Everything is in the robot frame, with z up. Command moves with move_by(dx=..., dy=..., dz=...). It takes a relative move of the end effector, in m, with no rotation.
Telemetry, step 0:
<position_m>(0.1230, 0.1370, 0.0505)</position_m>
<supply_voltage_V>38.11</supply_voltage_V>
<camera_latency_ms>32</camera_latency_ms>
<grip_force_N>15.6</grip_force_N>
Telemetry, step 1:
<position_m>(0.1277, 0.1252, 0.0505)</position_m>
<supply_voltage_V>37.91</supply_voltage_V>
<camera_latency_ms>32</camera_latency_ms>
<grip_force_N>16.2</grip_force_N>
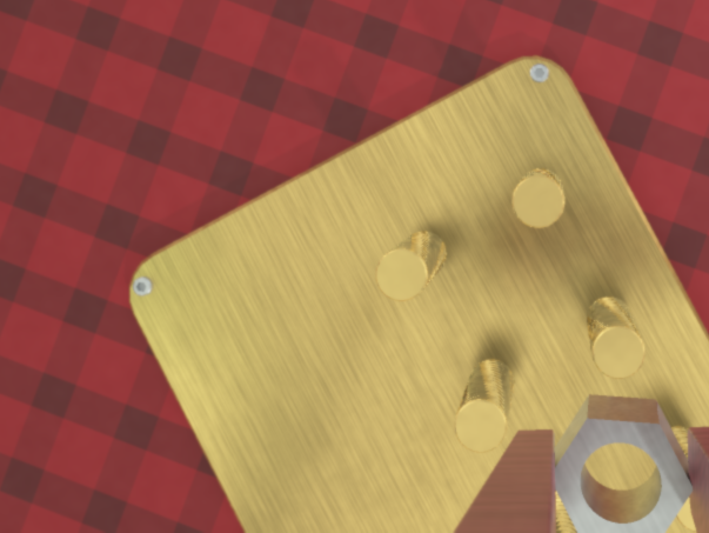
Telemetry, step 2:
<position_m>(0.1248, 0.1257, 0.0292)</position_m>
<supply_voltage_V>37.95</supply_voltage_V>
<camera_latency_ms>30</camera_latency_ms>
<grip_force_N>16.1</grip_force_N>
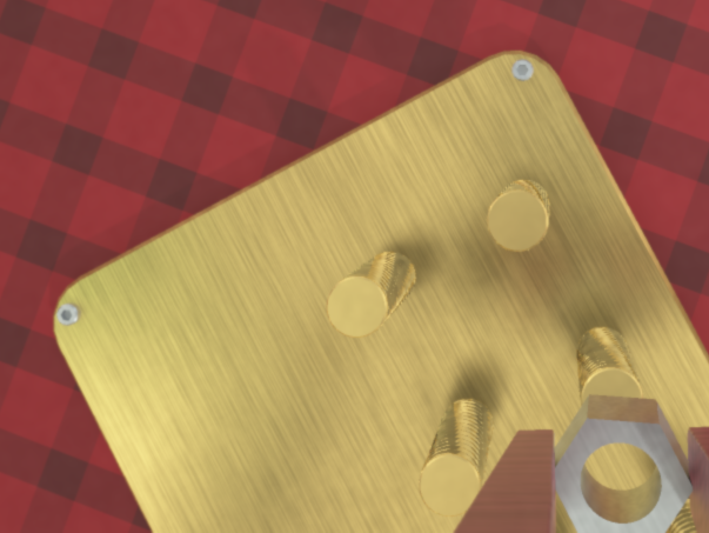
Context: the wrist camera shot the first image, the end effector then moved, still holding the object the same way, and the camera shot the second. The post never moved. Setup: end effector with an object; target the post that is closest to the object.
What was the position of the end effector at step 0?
(0.1230, 0.1370, 0.0505)
